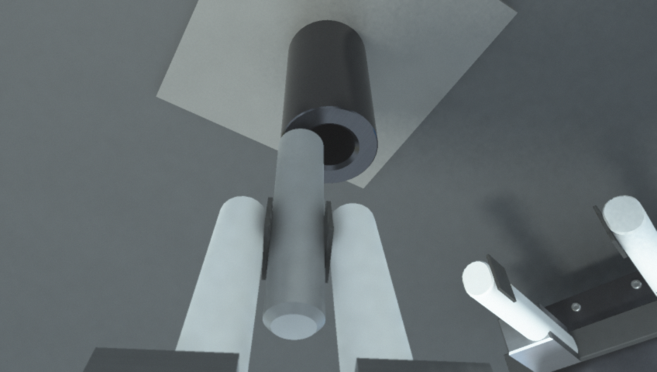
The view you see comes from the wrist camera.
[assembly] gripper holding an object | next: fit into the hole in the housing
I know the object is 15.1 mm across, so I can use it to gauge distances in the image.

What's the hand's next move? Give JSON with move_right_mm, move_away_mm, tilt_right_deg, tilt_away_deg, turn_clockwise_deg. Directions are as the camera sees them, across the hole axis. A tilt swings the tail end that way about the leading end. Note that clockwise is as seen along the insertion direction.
{"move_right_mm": 9.6, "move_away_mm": 2.1, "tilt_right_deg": 0, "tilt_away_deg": 0, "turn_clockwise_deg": 0}

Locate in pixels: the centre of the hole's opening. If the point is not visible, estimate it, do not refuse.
(329, 147)

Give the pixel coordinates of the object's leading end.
(301, 143)

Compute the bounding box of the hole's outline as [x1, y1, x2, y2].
[302, 126, 355, 167]

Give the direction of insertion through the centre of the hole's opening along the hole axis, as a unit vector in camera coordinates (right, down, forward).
[-0.01, -0.68, 0.73]

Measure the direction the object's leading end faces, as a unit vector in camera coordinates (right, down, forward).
[-0.01, -0.68, 0.73]

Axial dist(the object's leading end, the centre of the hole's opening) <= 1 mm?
Yes

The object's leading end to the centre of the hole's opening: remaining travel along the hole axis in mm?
0.1 mm

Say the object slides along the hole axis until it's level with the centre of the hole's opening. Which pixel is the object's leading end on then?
(301, 142)

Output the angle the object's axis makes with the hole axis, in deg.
0 degrees
